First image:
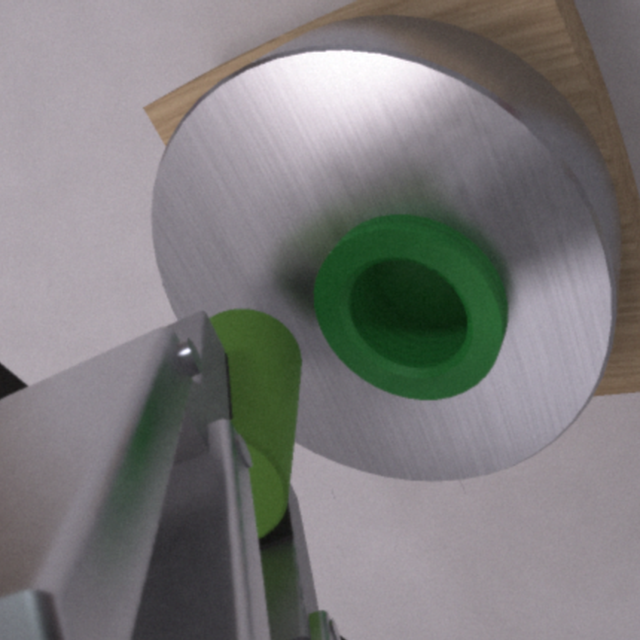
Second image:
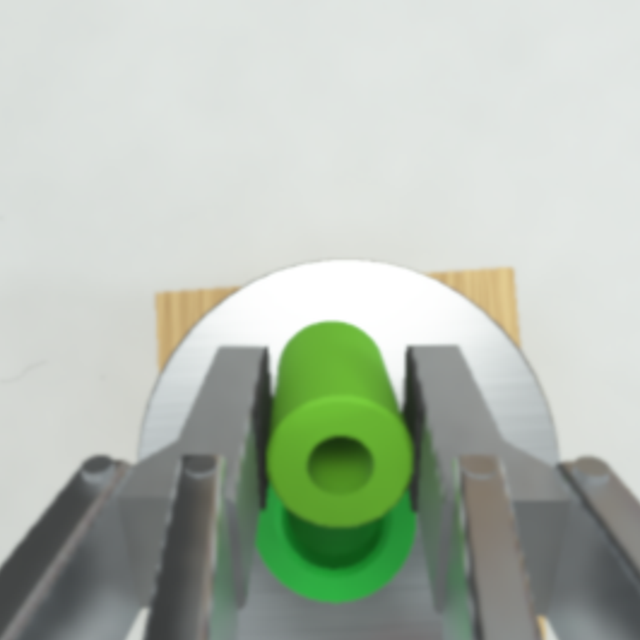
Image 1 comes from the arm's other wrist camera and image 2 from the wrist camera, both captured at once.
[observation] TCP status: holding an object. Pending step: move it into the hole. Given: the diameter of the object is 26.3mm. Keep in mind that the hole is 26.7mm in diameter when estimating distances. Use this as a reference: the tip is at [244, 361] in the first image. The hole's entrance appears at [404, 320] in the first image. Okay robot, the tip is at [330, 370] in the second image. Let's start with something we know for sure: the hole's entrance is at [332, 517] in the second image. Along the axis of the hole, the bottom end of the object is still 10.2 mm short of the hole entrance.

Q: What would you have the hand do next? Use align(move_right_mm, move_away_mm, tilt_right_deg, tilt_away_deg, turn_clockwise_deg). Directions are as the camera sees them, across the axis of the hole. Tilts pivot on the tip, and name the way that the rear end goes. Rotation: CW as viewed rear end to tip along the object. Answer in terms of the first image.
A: align(23.7, -28.2, -14, 20, 0)
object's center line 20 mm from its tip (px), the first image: [233, 406]
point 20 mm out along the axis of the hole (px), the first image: [373, 376]
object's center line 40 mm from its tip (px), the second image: [338, 443]
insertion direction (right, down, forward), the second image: [0.08, 0.08, 0.99]
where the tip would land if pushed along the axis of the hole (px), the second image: [331, 373]
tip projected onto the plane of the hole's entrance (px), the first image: [264, 336]
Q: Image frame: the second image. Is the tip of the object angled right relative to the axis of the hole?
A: no
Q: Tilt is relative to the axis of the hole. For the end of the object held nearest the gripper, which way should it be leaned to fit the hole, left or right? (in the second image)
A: left
